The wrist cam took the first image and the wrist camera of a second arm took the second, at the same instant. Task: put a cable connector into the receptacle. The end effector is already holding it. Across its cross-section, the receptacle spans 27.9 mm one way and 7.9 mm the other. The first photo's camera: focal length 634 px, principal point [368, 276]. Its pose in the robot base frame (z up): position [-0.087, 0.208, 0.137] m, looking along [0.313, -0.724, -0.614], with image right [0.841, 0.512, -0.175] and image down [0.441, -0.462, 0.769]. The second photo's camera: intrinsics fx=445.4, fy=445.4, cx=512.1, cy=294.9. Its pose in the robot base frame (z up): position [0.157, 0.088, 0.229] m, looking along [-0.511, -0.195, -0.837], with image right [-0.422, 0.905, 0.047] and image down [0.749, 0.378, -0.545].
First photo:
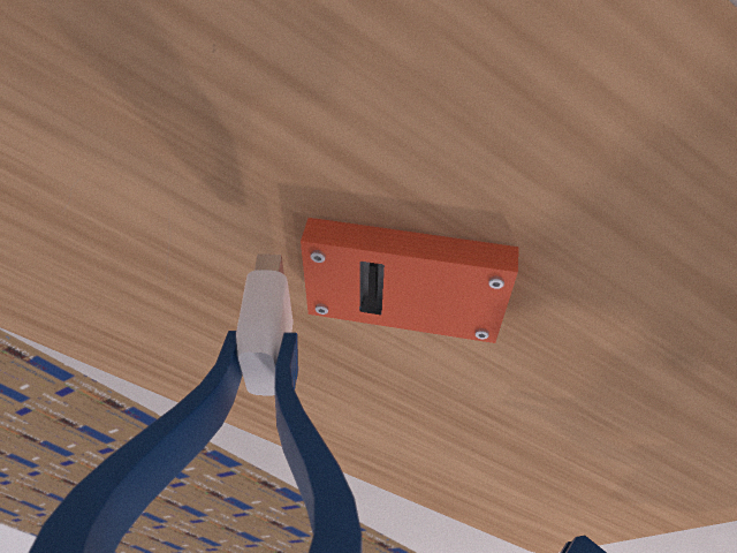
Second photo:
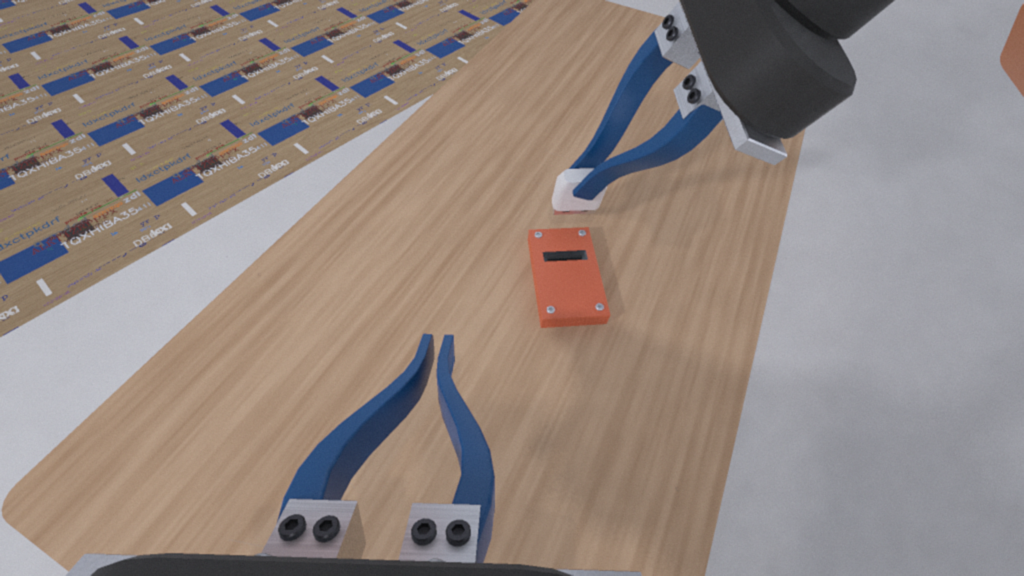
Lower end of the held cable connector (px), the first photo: [273, 281]
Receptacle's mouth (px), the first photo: [371, 289]
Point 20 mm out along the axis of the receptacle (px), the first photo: [360, 339]
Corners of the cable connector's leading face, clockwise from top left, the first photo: [256, 253], [281, 254], [289, 307], [266, 307]
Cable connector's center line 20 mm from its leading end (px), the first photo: [265, 334]
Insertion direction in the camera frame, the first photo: [0.18, -0.77, 0.61]
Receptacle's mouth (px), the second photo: [565, 255]
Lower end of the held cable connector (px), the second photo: [573, 209]
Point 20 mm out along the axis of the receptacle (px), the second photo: [570, 234]
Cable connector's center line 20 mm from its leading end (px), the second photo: [579, 190]
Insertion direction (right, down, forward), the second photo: [-0.05, 0.55, 0.84]
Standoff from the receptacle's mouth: 9 mm
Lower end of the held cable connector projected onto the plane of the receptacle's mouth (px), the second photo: [571, 219]
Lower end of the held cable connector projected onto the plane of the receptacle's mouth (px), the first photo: [281, 259]
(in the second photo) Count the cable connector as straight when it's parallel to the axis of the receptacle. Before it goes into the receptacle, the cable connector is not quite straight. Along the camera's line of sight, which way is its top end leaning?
Toward the camera
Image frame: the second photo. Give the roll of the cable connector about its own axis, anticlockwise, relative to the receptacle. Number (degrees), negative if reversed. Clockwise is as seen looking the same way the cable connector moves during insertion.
0
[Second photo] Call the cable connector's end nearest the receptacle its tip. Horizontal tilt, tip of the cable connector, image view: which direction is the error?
Left
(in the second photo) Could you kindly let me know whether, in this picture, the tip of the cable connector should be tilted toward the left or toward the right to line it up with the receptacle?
The tip should be tilted toward the right.
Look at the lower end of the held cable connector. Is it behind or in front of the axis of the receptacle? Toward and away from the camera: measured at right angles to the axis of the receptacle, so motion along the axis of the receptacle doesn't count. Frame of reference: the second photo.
Behind
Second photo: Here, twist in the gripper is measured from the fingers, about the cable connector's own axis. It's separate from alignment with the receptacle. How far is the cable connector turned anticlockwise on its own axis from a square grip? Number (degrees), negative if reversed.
0
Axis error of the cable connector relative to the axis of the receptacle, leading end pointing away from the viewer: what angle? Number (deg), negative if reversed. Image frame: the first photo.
2
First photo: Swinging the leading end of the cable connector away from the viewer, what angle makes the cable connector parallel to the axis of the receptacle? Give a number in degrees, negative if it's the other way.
-2
